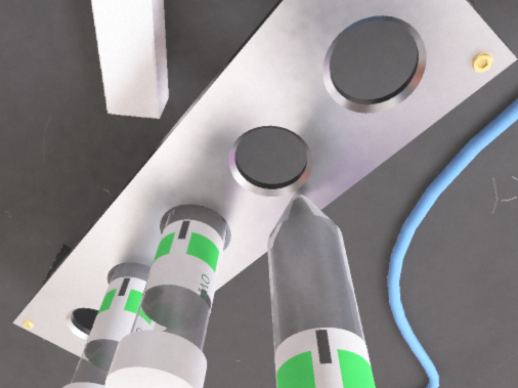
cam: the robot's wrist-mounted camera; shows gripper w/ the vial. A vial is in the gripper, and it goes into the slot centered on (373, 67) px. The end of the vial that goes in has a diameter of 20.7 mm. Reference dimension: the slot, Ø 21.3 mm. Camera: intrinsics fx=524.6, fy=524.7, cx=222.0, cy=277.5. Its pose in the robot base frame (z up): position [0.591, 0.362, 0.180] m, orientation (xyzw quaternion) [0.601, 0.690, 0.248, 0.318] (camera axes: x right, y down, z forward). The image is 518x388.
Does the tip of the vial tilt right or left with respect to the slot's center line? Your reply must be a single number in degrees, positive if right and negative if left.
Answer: -7

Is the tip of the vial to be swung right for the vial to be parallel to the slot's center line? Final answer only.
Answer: Yes

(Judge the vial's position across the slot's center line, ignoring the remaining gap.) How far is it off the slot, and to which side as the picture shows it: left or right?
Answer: 20 mm to the left

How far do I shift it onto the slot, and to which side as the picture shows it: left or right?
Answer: 20 mm to the right

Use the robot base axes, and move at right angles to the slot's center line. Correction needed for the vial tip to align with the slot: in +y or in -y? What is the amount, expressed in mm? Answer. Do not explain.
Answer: +y, 11 mm

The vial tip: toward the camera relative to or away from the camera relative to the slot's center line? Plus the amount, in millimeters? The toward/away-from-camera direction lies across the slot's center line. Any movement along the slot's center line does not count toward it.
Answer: Away, 38 mm

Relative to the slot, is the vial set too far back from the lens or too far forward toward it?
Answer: Too far back from the lens, 38 mm.

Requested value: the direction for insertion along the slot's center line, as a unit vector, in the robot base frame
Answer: [0.00, 0.00, -1.00]

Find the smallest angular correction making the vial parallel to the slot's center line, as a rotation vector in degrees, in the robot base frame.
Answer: [7, 1, 0]

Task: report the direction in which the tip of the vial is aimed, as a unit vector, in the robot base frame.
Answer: [0.02, -0.13, -0.99]
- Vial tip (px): (298, 201)
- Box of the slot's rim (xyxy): [329, 22, 419, 107]
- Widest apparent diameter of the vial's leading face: 17 px
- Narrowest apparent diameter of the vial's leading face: 13 px
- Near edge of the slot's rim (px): (375, 23)
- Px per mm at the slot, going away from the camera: 4.0
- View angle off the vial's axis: 39 degrees
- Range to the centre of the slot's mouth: 14.4 cm
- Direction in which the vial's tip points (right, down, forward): [0.01, -0.73, 0.69]
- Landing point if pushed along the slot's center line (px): (299, 195)
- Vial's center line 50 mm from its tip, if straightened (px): (289, 334)
